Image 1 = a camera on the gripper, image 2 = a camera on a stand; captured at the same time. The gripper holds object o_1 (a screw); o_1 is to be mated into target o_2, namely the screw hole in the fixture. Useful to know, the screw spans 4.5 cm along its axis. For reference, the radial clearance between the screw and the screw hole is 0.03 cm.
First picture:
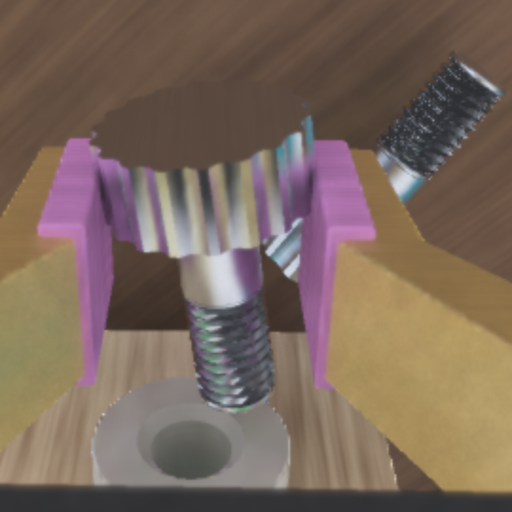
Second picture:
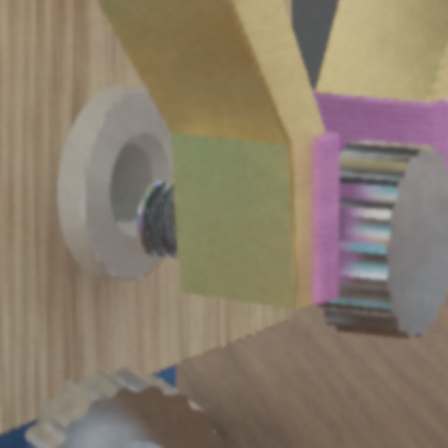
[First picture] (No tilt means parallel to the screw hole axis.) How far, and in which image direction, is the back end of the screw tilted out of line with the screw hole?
8° to the left
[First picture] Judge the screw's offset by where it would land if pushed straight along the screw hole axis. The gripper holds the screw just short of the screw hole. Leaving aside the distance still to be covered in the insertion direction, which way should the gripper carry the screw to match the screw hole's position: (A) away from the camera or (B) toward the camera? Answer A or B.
B
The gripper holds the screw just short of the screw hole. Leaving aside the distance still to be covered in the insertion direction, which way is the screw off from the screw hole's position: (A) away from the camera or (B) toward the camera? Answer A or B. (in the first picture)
A
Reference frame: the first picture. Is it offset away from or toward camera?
Away
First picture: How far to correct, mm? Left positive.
7.0 mm
